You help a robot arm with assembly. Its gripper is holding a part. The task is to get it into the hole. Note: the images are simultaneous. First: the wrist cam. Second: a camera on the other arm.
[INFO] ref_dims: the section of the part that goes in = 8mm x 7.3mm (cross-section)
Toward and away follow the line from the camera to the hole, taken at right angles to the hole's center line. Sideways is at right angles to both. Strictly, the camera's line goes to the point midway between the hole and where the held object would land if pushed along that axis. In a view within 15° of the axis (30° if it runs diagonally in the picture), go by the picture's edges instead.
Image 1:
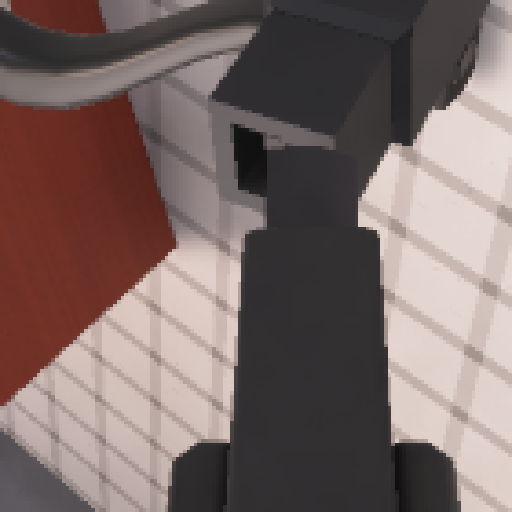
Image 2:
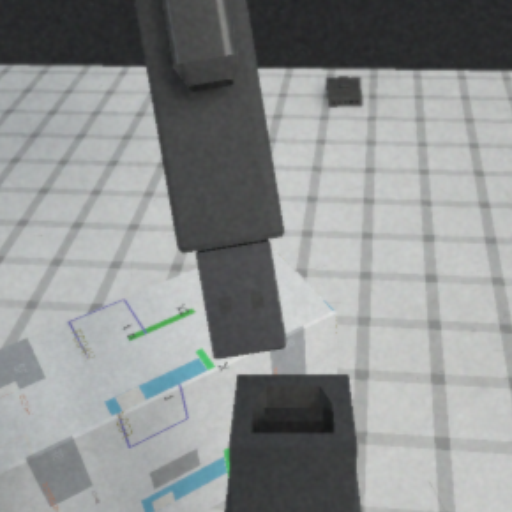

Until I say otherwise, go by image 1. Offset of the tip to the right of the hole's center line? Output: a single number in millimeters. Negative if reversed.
3.5
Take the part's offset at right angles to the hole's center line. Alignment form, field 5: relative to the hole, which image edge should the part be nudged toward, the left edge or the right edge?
Left edge
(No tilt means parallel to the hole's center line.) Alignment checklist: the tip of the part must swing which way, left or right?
right
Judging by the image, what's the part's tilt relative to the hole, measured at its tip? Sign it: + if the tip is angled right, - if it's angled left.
-19°
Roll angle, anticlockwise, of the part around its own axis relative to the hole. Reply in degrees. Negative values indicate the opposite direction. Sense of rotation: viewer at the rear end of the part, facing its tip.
2
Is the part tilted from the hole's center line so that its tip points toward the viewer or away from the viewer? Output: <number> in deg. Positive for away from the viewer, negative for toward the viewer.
19
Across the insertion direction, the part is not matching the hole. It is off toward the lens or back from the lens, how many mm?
Toward the lens, 6.5 mm.
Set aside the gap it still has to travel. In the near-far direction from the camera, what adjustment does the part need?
Move it farther from the camera.
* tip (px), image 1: [313, 182]
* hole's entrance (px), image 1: [274, 169]
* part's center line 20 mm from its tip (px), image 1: [313, 359]
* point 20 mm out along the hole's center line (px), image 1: [164, 342]
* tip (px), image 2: [252, 349]
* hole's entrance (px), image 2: [292, 408]
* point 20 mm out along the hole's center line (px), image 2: [292, 242]
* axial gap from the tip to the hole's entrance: 3.8 mm
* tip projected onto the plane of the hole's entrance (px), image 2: [253, 376]
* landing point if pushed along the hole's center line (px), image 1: [331, 152]
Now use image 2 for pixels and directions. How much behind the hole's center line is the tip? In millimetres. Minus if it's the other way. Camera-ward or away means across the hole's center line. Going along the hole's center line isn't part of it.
6.0
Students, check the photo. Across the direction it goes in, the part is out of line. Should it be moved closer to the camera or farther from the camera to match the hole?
Closer
